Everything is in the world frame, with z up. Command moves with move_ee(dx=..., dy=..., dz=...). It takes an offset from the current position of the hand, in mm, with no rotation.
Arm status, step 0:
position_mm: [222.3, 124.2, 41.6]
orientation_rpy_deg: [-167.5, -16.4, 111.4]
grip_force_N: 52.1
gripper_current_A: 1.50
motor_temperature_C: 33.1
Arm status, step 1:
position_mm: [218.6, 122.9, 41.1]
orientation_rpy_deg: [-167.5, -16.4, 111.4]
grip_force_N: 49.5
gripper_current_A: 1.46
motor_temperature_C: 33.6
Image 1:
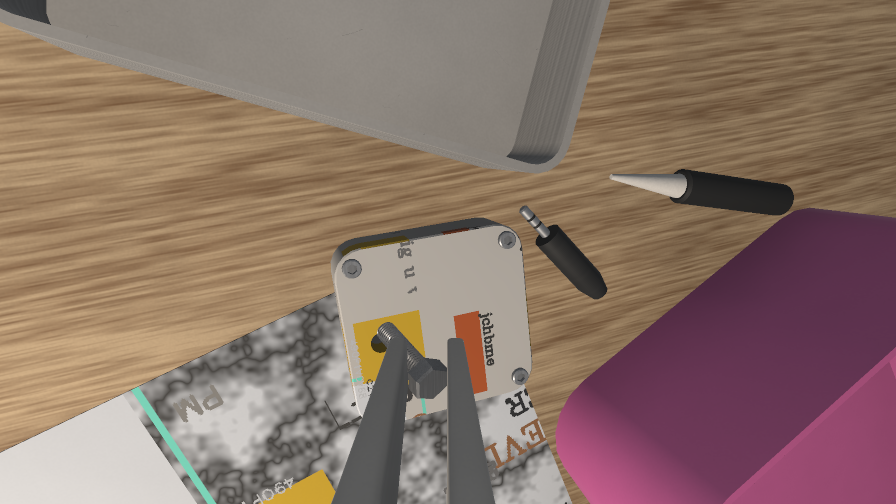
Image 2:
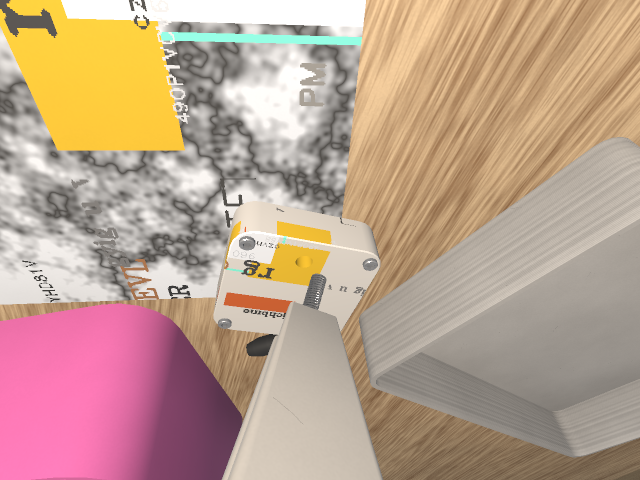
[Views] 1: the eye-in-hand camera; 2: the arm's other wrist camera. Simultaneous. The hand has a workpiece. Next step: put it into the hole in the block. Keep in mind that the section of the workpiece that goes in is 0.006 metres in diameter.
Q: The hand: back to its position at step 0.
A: move_ee(dx=3.7, dy=1.3, dz=0.5)
